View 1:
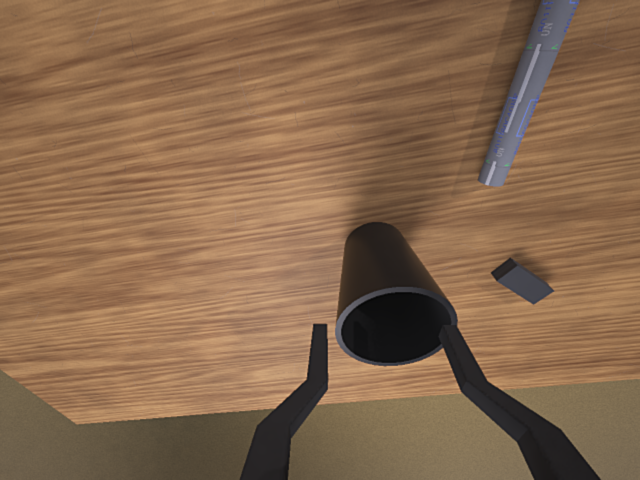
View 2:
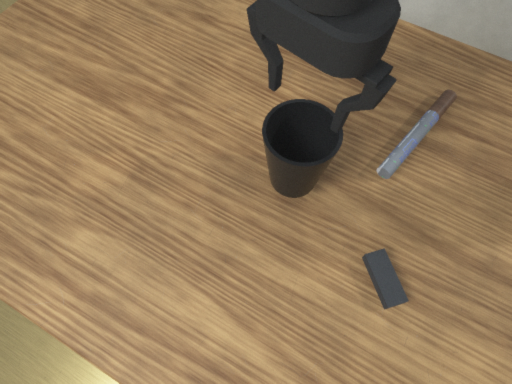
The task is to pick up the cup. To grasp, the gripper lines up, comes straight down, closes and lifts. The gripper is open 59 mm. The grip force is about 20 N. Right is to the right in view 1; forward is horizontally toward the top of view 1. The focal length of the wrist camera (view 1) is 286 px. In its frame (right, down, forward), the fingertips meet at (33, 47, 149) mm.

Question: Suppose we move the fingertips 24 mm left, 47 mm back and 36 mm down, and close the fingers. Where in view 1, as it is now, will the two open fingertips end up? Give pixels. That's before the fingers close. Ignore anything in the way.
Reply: (292, 331) and (374, 332)

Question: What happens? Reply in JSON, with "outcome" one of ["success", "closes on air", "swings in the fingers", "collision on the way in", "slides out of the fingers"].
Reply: {"outcome": "collision on the way in"}

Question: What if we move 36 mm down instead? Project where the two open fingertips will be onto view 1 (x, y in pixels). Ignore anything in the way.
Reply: (326, 282) and (420, 283)

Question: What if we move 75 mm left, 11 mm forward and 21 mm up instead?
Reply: (158, 351) and (292, 352)

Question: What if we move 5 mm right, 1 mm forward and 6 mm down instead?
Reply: (335, 318) and (445, 320)

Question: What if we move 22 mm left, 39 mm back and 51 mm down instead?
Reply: (296, 308) and (375, 309)

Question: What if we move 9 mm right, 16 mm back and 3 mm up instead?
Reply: (343, 353) and (452, 355)

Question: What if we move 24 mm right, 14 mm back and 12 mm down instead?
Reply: (368, 327) and (469, 329)

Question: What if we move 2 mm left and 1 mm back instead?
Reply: (324, 330) and (436, 332)
